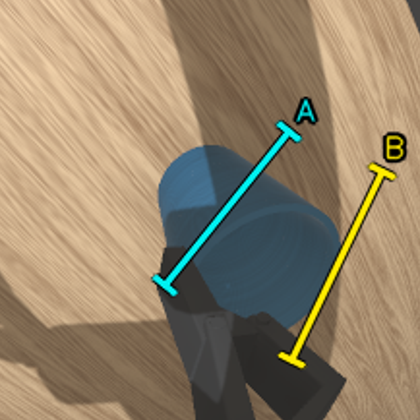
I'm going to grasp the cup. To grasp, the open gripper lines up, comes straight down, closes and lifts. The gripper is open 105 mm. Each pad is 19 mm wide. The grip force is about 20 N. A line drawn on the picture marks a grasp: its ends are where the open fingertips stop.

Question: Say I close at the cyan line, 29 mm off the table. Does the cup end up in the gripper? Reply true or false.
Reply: true
